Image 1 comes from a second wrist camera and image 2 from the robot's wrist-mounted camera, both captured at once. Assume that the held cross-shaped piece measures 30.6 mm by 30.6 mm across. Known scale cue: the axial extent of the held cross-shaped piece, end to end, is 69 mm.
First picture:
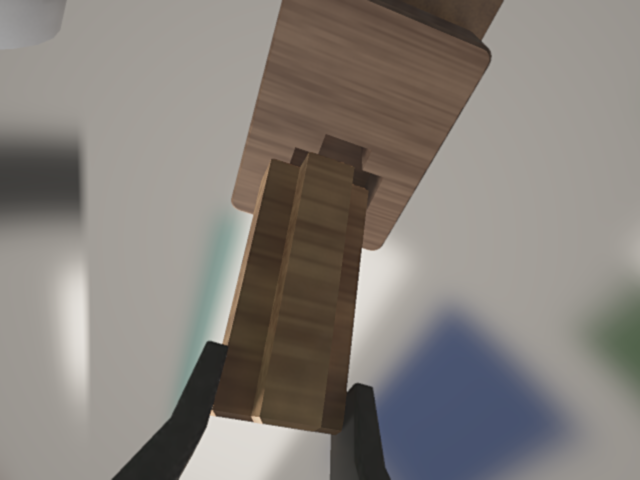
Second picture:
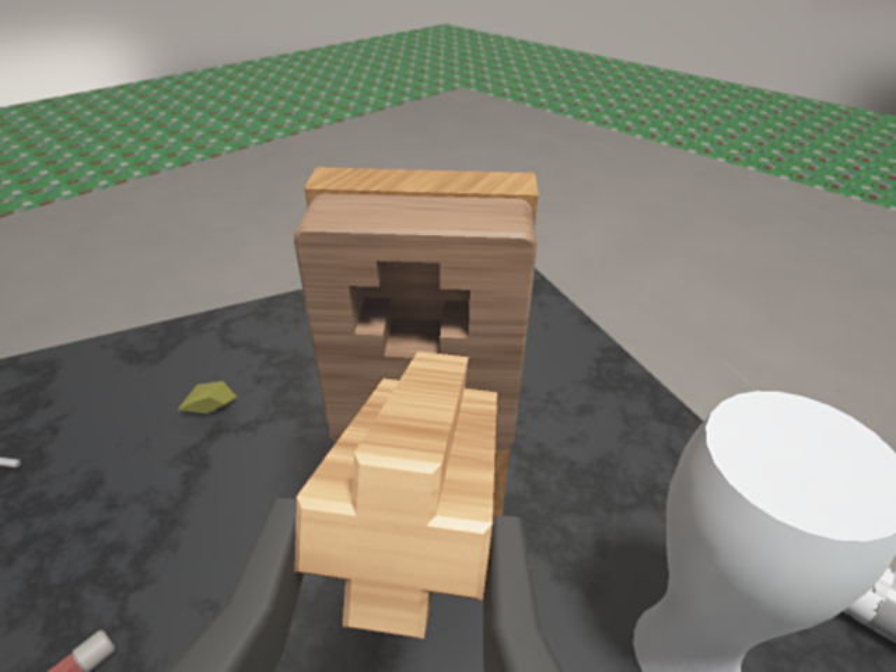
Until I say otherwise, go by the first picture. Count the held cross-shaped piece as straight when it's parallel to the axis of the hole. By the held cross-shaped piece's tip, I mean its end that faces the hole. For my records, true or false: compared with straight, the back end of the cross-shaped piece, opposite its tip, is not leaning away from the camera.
False
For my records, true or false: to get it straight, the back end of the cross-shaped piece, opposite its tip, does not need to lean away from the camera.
True
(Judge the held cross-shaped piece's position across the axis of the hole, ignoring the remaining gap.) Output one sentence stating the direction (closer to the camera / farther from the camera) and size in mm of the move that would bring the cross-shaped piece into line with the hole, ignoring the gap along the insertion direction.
Move it 14.8 mm farther from the camera.
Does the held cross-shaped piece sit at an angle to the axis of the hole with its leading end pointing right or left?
Right
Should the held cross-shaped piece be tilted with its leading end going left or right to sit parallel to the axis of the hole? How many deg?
4° left
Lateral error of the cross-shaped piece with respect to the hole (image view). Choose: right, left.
Left
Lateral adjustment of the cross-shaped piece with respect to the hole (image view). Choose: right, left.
Right
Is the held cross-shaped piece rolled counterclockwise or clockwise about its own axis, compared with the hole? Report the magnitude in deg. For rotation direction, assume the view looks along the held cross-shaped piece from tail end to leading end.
3° clockwise
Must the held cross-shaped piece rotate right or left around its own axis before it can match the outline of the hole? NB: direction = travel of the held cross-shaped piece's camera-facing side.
Left
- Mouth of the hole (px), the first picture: [332, 181]
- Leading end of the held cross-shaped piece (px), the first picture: [314, 182]
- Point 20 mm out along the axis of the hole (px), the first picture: [330, 211]
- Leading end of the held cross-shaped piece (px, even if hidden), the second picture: [437, 407]
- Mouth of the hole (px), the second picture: [410, 312]
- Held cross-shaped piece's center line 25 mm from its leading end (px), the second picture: [425, 443]
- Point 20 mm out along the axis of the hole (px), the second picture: [403, 356]
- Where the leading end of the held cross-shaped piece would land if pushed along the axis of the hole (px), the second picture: [443, 346]
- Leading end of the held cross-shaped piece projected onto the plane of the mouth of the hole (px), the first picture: [318, 145]
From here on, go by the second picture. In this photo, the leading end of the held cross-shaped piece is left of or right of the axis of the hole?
Right
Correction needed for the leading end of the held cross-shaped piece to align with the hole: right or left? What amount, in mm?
11.1 mm left
